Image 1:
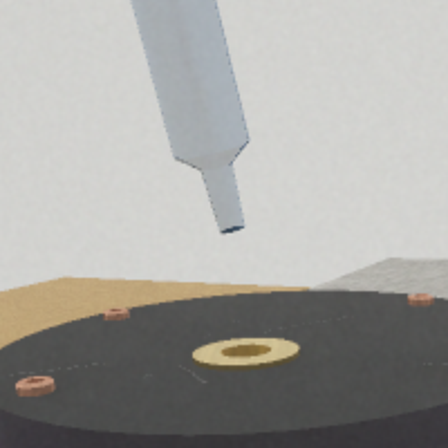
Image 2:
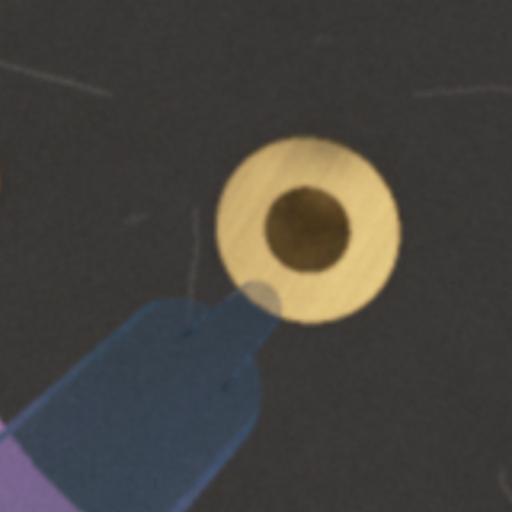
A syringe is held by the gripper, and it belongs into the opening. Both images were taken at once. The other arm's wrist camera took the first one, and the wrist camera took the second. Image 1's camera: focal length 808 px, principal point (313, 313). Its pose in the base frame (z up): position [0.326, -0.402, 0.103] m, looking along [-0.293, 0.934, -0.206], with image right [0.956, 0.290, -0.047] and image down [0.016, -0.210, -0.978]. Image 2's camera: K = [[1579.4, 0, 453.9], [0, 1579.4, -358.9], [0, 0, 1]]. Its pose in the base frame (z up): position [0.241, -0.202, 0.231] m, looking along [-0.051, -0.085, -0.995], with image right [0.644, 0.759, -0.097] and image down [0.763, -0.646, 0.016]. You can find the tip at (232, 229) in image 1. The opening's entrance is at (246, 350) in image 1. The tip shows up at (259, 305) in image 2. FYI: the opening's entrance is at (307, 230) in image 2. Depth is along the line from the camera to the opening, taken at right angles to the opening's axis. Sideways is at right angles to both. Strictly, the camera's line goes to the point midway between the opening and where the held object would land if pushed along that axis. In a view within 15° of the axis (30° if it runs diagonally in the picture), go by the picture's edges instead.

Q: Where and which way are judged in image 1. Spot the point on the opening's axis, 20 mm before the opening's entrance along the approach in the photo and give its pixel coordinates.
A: (238, 242)

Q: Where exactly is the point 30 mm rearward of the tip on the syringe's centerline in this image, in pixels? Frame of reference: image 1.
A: (188, 58)

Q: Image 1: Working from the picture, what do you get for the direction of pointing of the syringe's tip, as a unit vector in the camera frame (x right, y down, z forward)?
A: [0.21, 0.92, 0.32]

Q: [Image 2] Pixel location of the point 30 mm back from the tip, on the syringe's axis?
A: (90, 476)

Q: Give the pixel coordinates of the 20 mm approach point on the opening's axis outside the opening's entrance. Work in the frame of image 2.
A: (266, 312)

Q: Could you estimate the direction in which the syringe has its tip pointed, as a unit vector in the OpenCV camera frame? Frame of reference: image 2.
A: [0.30, -0.02, 0.95]

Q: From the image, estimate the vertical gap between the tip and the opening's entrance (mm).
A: 22.2 mm

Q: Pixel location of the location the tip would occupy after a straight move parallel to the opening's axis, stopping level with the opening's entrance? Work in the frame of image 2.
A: (305, 214)

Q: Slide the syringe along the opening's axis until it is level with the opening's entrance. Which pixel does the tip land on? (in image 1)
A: (240, 349)

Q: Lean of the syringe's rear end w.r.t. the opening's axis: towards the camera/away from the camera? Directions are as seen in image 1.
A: Towards

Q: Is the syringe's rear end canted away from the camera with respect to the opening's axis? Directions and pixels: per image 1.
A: No

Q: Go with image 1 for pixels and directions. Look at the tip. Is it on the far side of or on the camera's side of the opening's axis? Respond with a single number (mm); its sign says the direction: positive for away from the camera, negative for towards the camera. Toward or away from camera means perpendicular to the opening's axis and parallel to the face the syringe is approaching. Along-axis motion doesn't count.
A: 1.4

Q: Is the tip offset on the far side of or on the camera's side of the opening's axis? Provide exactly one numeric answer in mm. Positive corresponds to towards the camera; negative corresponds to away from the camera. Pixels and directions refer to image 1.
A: -1.4

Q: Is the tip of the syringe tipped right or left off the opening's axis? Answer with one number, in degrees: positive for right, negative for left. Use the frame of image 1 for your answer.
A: 10

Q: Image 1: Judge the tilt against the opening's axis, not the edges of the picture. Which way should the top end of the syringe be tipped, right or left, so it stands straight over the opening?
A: It should be tipped right.

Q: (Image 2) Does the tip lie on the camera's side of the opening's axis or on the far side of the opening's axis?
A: Camera's side

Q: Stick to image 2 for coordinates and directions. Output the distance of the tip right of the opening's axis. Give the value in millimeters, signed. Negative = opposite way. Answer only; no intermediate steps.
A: -0.9

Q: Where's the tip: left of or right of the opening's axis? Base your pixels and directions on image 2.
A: Left
